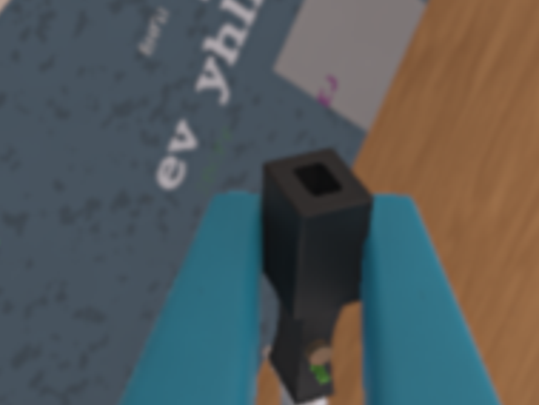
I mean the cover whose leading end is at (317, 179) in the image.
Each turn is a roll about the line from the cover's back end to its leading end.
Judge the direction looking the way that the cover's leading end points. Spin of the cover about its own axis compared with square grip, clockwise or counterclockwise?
clockwise

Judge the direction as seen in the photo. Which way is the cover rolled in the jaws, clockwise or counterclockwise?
counterclockwise

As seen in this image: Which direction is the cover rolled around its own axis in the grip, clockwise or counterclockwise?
counterclockwise

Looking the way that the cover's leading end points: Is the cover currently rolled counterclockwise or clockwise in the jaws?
clockwise
